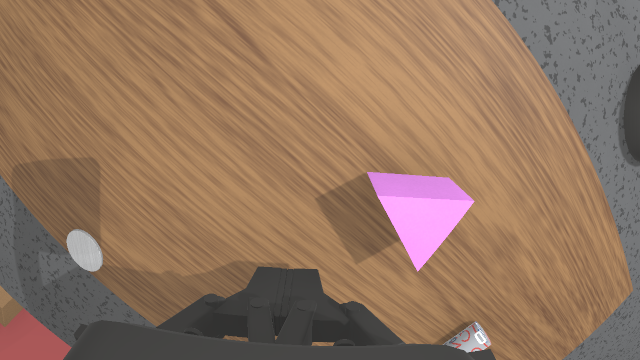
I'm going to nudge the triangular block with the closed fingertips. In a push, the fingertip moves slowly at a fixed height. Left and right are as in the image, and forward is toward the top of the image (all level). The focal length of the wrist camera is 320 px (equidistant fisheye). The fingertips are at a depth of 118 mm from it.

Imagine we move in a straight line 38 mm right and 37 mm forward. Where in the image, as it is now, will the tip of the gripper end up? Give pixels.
(396, 188)

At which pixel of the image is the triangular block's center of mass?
(415, 209)

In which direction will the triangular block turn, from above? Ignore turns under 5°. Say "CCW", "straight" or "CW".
CW

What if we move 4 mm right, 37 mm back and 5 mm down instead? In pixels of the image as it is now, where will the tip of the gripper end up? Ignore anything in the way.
(302, 334)

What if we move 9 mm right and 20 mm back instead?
(311, 317)

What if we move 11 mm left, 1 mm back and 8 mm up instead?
(257, 293)
